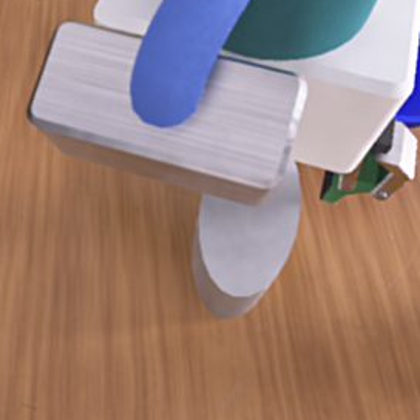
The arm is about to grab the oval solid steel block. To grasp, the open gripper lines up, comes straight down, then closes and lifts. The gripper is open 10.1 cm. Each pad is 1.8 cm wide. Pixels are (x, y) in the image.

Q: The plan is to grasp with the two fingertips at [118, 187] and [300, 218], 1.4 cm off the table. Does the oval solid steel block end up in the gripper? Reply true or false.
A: true
